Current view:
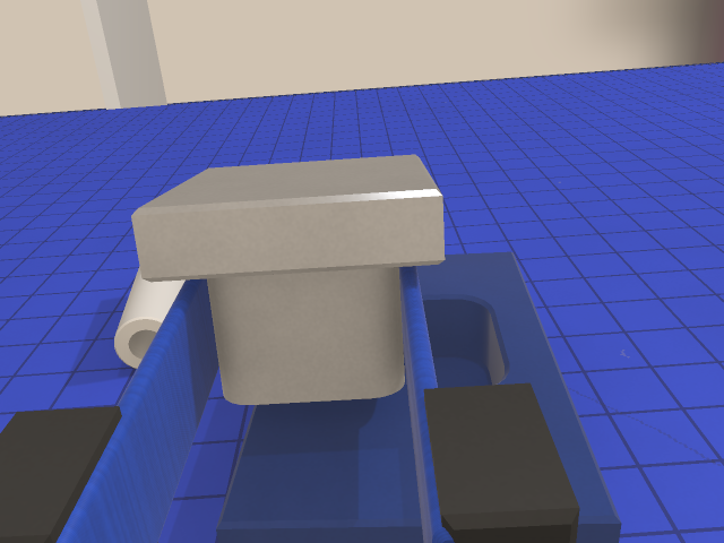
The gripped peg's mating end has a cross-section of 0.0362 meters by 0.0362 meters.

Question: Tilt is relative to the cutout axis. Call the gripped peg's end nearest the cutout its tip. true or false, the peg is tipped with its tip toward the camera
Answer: true

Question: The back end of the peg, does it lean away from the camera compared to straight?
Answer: Yes

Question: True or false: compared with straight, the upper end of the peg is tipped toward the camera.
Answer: False

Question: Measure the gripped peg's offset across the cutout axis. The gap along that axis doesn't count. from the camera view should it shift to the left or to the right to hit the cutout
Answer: to the right

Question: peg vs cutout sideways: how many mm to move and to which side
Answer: 21.0 mm, right

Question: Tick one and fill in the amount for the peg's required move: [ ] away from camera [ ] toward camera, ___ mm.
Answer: Away from camera, 12.9 mm

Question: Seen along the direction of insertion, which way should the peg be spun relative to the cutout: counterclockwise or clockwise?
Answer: It should be spun clockwise.

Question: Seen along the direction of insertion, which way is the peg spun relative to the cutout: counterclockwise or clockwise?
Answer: It's spun counterclockwise.
